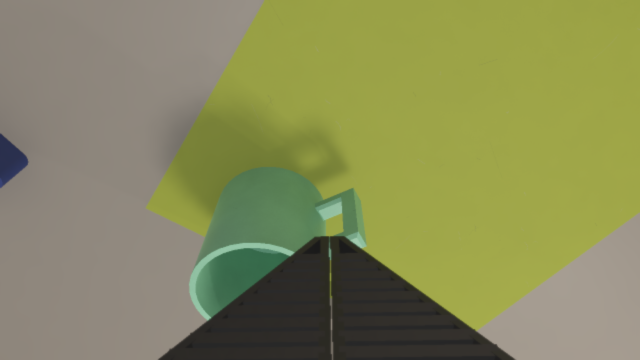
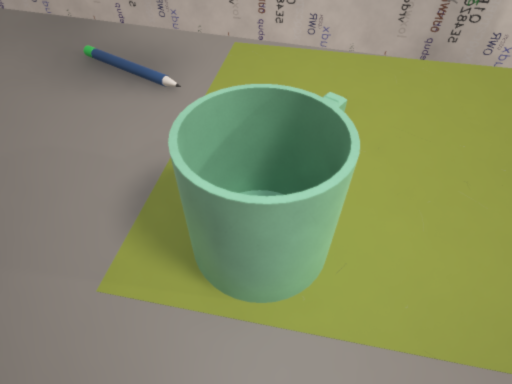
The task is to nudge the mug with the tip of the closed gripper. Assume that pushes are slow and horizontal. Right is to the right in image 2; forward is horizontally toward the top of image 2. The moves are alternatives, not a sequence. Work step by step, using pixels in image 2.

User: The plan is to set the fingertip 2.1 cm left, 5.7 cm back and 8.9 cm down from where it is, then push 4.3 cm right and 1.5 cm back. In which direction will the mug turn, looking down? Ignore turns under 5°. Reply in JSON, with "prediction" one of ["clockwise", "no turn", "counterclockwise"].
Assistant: Center of mass: (268, 196)
Path: (215, 97) to (295, 114)
Looking along the push, its line passes 3.4 cm left of the center of mass.
Pushing on the left turns it clockwise.
Answer: {"prediction": "clockwise"}

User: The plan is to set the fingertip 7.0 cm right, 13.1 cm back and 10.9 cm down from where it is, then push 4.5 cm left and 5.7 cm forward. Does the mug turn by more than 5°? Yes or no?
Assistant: Center of mass: (268, 196)
Path: (405, 225) to (296, 144)
Looking along the push, its line passes 3.1 cm right of the center of mass.
Pushing on the right turns it counterclockwise.
Answer: Yes
